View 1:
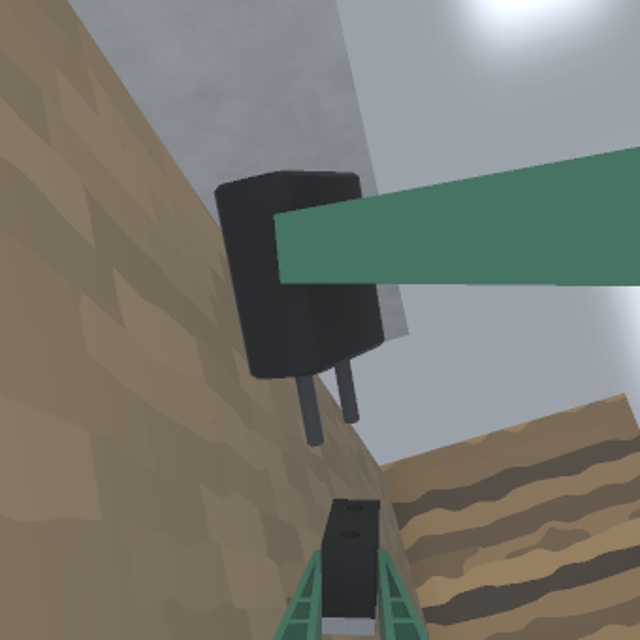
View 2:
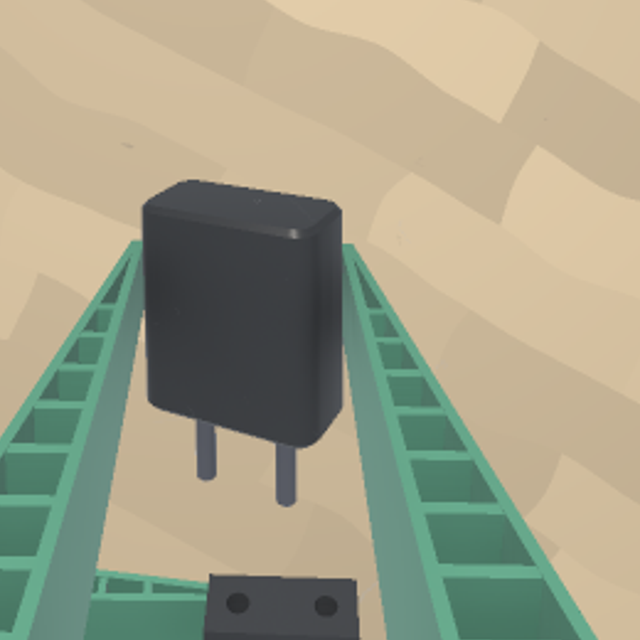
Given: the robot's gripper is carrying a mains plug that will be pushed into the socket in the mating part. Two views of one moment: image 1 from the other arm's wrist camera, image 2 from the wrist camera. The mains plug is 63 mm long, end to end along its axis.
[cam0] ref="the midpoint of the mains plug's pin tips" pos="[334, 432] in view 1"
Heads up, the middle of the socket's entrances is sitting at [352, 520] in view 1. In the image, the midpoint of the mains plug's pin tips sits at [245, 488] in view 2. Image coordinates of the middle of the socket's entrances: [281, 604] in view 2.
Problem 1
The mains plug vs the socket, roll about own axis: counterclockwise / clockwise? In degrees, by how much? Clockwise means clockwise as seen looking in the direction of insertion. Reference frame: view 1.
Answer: Clockwise, 24°
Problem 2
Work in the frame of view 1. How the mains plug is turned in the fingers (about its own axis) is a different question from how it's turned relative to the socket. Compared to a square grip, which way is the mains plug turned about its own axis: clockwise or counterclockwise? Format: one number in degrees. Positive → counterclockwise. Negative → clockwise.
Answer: -27
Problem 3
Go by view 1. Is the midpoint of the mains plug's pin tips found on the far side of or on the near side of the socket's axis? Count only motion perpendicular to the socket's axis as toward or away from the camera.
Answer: Near side
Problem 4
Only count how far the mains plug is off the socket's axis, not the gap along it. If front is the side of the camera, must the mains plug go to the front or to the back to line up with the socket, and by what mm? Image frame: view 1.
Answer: To the back, 7.1 mm.
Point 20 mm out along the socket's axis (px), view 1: [352, 450]
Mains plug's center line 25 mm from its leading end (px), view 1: [317, 336]
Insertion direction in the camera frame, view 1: [0.00, 0.98, 0.21]
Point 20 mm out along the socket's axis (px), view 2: [280, 531]
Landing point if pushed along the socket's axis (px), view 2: [248, 586]
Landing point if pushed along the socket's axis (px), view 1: [335, 531]
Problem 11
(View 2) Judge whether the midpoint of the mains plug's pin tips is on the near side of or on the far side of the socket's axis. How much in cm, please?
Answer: Far side, 0.45 cm
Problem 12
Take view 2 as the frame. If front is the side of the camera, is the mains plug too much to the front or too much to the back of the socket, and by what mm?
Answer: Too much to the back, 4.5 mm.
